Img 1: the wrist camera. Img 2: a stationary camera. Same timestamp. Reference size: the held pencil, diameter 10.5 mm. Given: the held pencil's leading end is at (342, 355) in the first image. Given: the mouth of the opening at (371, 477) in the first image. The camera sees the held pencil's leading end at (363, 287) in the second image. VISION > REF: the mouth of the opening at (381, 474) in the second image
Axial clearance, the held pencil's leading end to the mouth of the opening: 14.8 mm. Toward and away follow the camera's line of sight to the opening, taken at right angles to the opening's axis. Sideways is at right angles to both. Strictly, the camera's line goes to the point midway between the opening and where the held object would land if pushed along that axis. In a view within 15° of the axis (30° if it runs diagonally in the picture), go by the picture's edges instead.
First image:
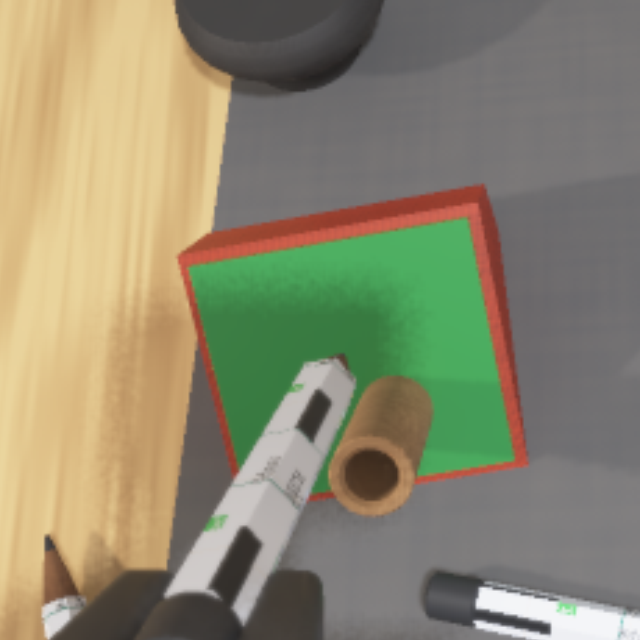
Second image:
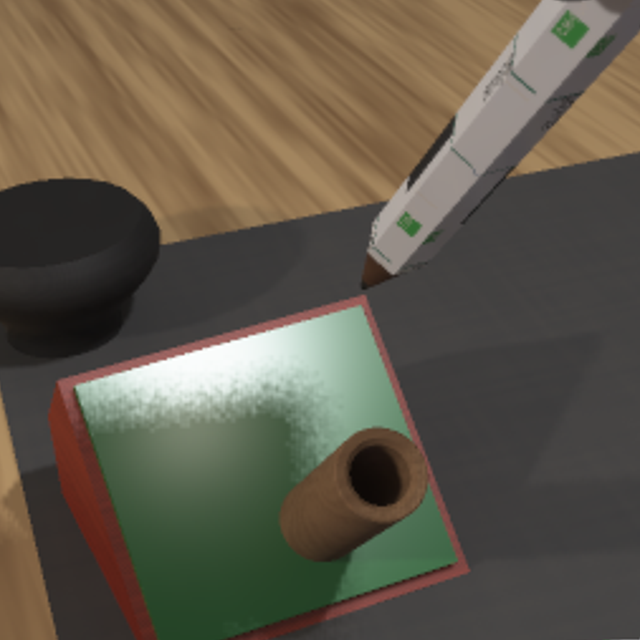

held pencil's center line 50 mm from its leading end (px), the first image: (293, 450)
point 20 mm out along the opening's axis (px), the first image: (356, 516)
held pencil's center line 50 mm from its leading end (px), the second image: (473, 155)
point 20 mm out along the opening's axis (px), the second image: (418, 446)
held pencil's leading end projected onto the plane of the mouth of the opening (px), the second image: (339, 316)
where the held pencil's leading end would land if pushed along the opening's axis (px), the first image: (354, 334)
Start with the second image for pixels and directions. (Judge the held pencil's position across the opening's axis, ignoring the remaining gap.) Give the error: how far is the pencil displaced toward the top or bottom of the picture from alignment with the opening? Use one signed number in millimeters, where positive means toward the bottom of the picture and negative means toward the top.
-28.6 mm
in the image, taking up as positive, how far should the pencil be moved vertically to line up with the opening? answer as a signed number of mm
-28.6 mm
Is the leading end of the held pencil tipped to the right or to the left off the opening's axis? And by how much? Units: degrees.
left, 1°
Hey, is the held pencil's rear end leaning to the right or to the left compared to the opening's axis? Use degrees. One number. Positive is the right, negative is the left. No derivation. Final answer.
1
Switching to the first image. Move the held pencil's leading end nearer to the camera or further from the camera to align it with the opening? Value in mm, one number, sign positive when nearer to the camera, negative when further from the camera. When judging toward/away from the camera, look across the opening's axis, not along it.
-25.5
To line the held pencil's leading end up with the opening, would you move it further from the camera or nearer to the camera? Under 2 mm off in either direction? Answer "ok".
further
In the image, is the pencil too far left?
Yes
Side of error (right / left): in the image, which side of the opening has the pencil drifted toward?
Left
